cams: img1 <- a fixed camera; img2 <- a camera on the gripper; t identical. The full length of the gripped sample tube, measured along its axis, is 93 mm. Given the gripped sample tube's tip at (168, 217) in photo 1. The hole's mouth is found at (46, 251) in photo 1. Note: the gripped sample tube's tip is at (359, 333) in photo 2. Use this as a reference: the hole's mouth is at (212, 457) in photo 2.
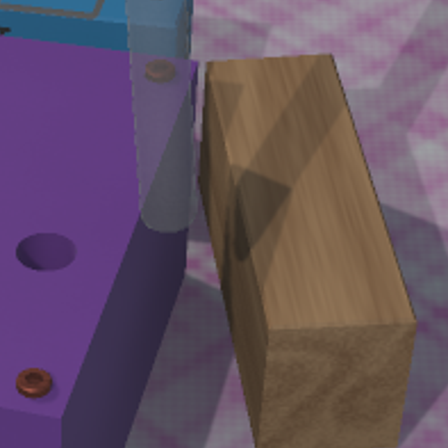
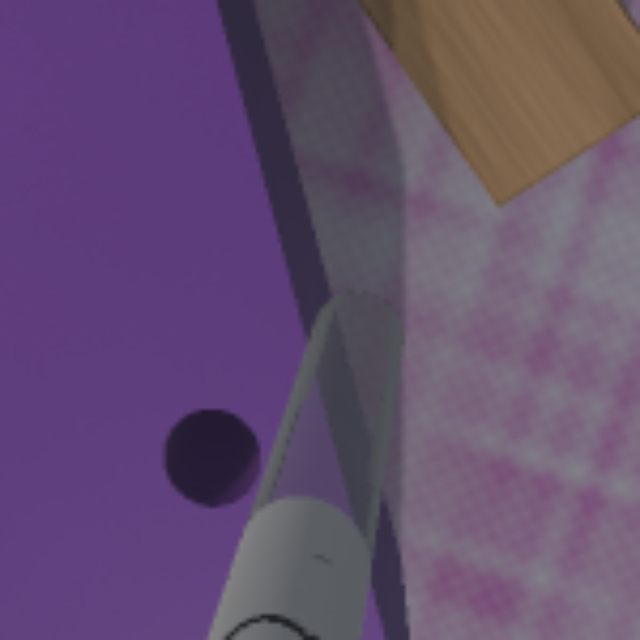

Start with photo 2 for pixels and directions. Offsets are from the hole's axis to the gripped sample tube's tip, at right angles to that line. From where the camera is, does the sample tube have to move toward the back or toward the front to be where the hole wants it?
back
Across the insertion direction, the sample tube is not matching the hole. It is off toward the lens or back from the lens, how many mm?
Toward the lens, 14.3 mm.
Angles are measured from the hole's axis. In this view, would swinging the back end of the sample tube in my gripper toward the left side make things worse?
Yes
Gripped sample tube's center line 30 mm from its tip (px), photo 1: (159, 51)
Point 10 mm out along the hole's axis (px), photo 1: (46, 201)
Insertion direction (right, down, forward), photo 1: [0.10, 0.73, 0.67]
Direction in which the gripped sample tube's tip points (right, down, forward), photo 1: [0.18, 0.76, 0.62]
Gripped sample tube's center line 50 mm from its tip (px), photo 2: (297, 591)
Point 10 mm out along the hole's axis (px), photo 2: (204, 502)
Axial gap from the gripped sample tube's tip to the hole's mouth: 3.0 mm
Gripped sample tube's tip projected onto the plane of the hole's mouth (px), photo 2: (358, 323)
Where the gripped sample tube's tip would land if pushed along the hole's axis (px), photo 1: (168, 232)
